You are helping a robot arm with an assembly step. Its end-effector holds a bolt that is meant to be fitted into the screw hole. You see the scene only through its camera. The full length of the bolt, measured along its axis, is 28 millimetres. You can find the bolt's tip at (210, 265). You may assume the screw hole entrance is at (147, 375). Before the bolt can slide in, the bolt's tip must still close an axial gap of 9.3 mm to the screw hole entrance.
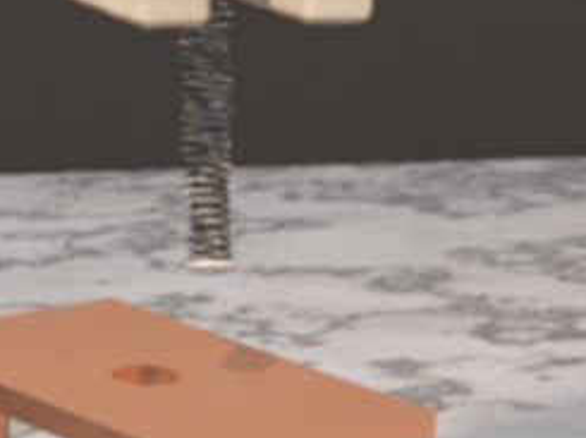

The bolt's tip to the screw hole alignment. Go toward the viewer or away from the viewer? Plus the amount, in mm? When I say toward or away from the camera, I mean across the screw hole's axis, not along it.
away, 1.9 mm
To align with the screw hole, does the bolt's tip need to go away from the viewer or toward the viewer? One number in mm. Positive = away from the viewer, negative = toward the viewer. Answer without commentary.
1.9
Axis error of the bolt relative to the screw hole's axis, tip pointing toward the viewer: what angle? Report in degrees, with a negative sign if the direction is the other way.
11
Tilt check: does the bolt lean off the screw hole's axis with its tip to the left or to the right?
right
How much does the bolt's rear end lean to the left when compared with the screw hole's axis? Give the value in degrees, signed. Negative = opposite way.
5
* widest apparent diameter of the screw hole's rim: 71 px
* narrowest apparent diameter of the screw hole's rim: 20 px
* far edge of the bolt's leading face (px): (211, 263)
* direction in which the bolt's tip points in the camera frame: [0.02, 0.99, 0.12]
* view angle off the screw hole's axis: 74°
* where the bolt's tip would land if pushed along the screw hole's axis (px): (203, 385)
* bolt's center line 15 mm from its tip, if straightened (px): (222, 64)
